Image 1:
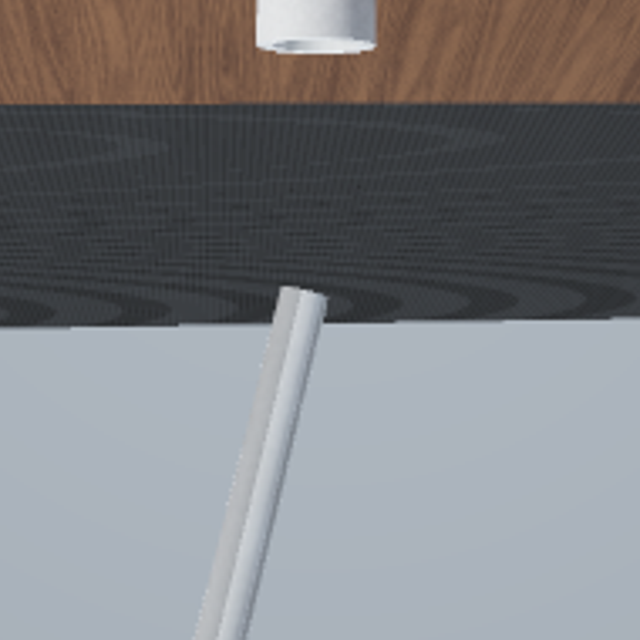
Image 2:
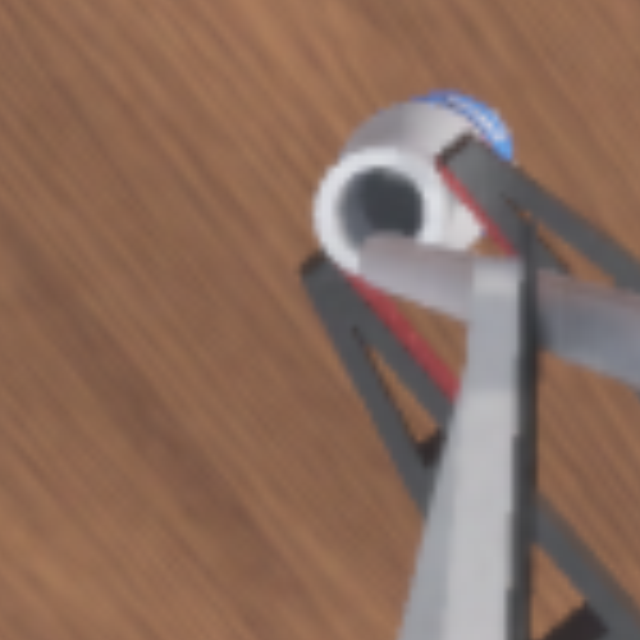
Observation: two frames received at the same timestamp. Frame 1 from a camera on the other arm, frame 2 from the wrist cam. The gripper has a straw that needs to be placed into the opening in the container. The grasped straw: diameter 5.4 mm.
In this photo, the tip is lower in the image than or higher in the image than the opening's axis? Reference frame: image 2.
lower
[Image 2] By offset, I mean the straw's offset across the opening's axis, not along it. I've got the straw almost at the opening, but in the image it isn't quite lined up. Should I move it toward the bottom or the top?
top
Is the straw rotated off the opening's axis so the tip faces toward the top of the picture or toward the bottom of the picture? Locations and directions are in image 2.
down
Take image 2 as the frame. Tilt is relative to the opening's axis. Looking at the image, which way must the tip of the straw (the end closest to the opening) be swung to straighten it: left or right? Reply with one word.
right
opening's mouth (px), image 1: [315, 45]
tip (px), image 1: [304, 292]
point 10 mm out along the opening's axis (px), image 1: [314, 129]
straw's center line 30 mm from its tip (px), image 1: [238, 568]
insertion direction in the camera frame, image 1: [0.01, -0.99, 0.15]
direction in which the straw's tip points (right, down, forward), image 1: [0.23, -0.93, 0.28]
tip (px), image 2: [384, 260]
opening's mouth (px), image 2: [379, 213]
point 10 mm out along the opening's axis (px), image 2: [370, 220]
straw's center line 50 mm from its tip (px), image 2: [496, 295]
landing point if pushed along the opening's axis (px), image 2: [408, 235]
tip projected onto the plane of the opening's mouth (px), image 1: [307, 41]
